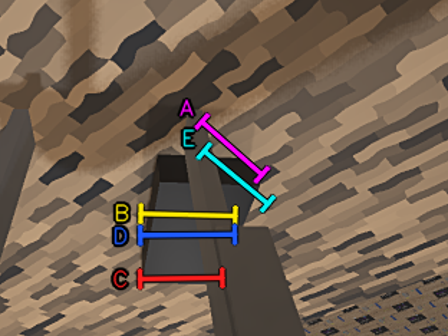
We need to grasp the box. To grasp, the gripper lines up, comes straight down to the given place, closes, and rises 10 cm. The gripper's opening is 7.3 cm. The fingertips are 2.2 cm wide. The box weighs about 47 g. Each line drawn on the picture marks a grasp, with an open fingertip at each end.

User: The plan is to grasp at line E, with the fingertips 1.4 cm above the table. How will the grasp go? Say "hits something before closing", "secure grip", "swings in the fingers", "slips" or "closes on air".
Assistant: slips
